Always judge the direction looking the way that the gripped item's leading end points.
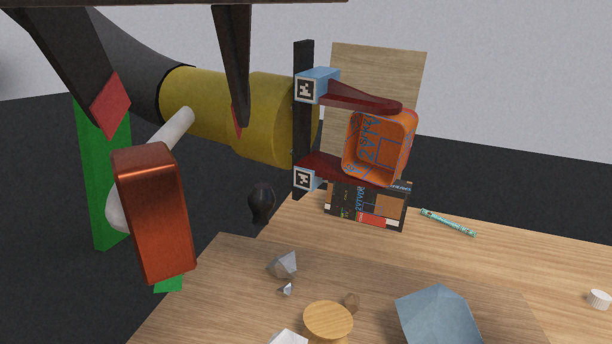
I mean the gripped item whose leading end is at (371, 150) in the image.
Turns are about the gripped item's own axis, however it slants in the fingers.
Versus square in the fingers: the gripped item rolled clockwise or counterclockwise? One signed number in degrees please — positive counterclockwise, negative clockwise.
5
